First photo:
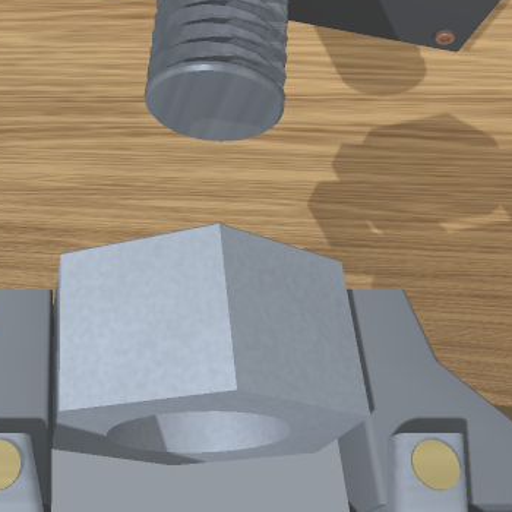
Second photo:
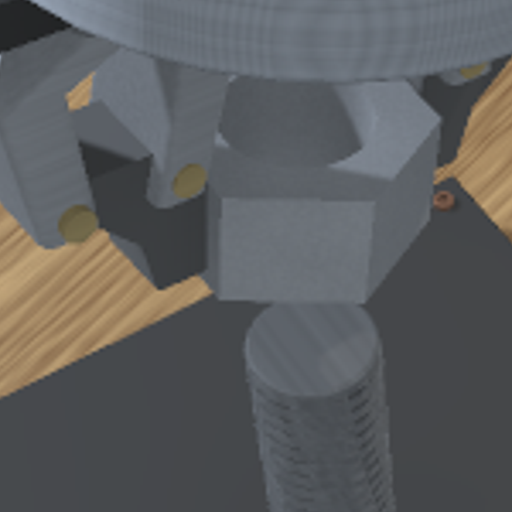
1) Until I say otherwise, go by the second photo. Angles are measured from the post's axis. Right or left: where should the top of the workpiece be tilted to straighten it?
left
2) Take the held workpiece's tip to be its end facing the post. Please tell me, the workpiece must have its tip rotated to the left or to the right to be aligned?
To the right.
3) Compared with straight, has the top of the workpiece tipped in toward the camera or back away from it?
It has tipped 5 degrees back away from the camera.
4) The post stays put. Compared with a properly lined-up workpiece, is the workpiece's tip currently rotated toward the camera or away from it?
The tip is rotated 5° toward the camera.
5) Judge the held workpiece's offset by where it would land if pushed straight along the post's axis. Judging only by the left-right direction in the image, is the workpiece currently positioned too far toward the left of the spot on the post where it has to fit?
Yes
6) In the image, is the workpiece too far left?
Yes
